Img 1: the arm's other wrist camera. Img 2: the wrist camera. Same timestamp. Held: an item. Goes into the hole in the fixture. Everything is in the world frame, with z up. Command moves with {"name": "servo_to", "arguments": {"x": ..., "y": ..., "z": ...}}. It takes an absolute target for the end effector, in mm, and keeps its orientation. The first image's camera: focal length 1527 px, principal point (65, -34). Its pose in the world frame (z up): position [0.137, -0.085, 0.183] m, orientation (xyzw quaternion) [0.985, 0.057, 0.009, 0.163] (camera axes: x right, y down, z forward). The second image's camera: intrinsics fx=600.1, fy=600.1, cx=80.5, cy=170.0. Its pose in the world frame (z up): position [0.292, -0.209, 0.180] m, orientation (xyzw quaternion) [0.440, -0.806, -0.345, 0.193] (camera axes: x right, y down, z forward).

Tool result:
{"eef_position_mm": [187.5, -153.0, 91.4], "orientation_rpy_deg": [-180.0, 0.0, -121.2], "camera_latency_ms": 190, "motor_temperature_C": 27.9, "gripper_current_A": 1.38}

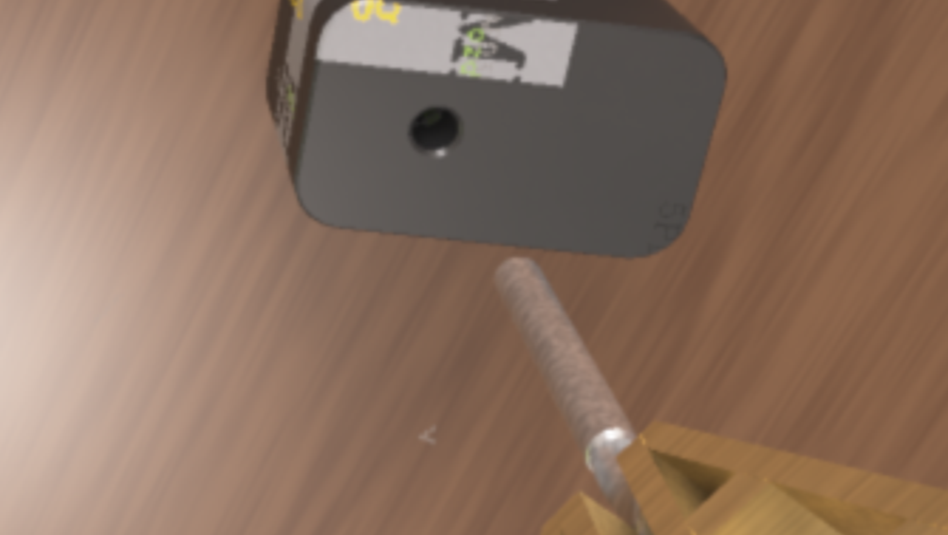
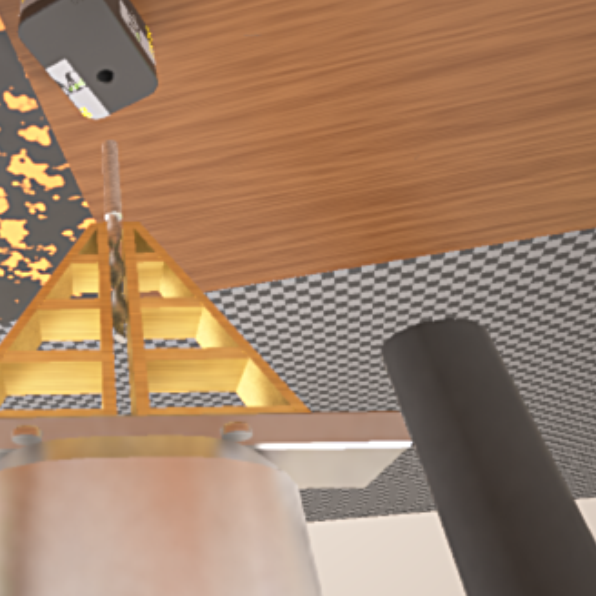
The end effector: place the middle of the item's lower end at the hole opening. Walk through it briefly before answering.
Now at [187.5, -153.0, 91.4]
Move by [-0.3, 0.2, -31.1]
x: 187.5 - 0.3 = 187.2
y: -153.0 + 0.2 = -152.8
z: 91.4 - 31.1 = 60.3
Answer: {"name": "servo_to", "arguments": {"x": 187.2, "y": -152.8, "z": 60.3}}
